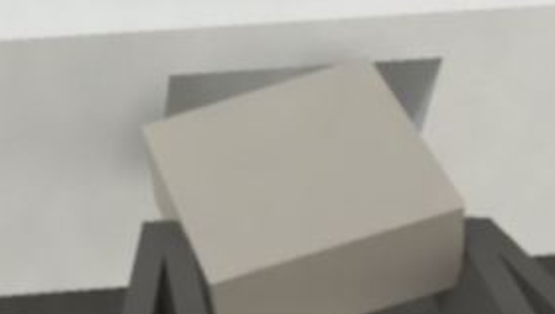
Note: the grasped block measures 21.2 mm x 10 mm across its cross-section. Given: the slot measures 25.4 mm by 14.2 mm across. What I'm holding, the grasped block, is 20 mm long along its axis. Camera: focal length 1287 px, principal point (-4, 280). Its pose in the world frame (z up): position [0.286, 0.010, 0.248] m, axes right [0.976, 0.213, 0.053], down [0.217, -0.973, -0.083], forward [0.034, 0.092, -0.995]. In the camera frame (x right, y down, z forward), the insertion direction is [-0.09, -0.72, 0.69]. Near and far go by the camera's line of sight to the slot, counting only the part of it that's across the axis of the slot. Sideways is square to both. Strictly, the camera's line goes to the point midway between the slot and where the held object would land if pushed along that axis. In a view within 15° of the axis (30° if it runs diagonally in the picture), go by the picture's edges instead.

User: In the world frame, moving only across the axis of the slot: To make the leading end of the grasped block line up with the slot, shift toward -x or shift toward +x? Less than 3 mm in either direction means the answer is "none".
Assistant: +x
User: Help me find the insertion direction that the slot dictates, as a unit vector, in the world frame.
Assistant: [-0.23, 0.74, -0.63]
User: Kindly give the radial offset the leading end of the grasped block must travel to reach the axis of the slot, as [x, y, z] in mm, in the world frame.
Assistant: [4.3, 0.4, -1.0]
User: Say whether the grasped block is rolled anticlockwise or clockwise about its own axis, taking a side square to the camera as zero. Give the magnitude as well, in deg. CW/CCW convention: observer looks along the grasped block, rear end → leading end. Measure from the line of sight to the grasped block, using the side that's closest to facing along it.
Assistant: Clockwise, 16°
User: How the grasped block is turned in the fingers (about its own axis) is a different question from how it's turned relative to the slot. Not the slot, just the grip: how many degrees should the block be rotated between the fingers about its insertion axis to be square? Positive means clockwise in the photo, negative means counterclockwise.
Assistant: 13°
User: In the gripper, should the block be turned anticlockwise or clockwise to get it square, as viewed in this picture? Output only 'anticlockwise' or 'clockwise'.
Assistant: clockwise
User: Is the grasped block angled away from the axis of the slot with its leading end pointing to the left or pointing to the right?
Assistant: Left
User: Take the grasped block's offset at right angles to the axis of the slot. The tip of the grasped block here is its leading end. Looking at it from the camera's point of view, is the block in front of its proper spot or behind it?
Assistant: front
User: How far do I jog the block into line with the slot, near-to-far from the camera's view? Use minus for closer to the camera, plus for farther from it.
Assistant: +2.9 mm
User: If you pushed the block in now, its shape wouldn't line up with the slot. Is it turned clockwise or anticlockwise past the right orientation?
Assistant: It's turned anticlockwise past it.
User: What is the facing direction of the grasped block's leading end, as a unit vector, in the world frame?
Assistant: [-0.32, 0.71, -0.63]
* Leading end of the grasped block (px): (257, 130)
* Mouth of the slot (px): (294, 126)
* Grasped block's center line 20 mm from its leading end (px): (337, 281)
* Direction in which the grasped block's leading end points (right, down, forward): [-0.19, -0.70, 0.68]
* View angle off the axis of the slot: 43°
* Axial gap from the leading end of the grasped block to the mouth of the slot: 1.7 mm
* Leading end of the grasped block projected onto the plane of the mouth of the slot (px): (253, 118)
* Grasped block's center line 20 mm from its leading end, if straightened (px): (314, 285)
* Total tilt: 6°
